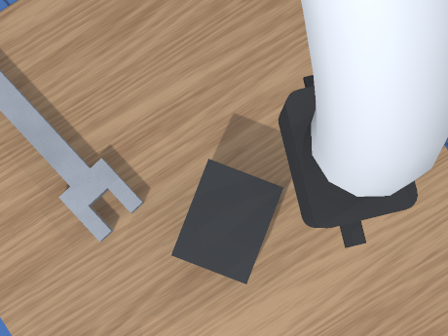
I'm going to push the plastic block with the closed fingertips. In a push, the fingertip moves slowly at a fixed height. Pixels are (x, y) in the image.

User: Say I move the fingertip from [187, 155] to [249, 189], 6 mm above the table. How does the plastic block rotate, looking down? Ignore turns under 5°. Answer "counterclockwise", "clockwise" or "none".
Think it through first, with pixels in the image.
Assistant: In the image, it goes mostly right.
The center of mass is at [227, 221].
The push's line passes above the center of mass.
Pushing right, above the center of mass, turns it clockwise.
Answer: clockwise
